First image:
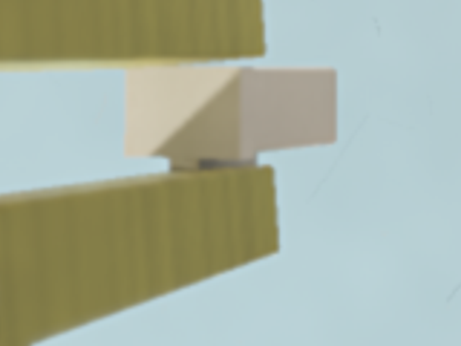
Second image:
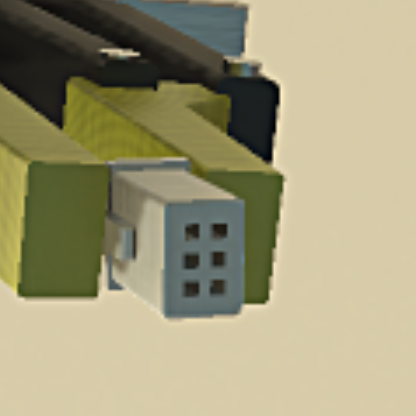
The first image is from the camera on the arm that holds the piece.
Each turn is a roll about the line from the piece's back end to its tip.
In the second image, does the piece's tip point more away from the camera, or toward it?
toward
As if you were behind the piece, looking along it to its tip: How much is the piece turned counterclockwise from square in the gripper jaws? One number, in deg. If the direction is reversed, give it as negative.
-5
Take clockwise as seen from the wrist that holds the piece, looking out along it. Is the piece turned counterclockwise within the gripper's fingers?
no
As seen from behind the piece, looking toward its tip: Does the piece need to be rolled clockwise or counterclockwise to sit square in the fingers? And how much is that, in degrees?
counterclockwise, 5°
